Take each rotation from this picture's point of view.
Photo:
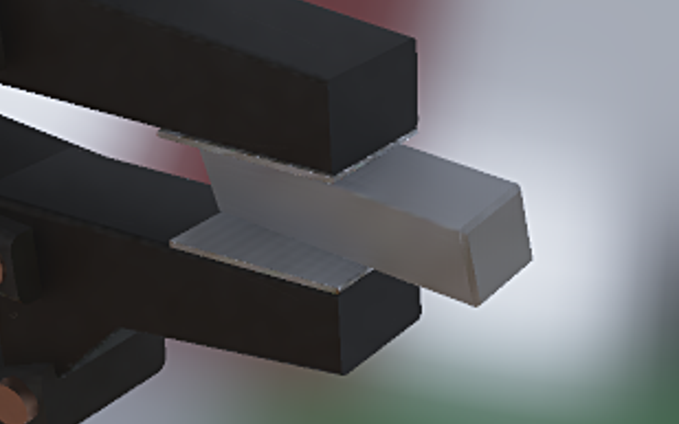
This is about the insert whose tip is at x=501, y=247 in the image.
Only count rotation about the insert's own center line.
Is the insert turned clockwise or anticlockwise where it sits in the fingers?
Anticlockwise

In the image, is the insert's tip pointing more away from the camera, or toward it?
Toward
